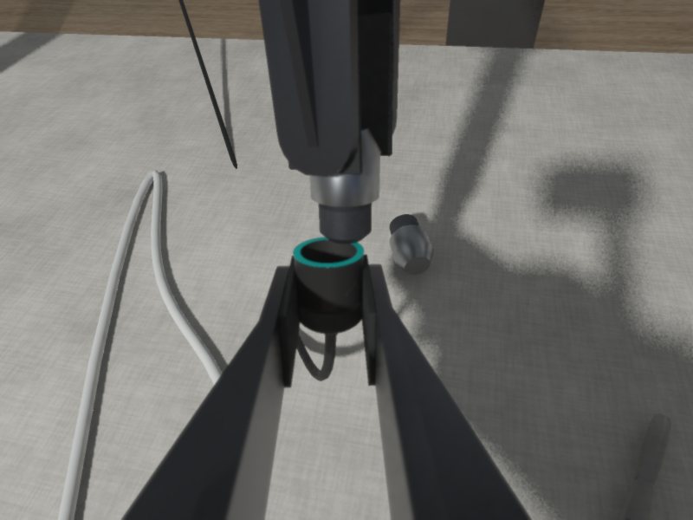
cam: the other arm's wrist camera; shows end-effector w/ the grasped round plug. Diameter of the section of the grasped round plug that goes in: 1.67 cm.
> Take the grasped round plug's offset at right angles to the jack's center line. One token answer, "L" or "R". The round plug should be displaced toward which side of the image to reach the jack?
L
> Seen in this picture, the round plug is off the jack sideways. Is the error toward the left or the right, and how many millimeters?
Toward the right, 5.4 mm
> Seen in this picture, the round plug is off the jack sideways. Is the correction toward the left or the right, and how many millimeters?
Toward the left, 5.4 mm
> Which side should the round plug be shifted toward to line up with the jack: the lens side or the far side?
the lens side
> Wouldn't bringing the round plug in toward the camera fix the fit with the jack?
Yes
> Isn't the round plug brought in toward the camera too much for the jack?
No
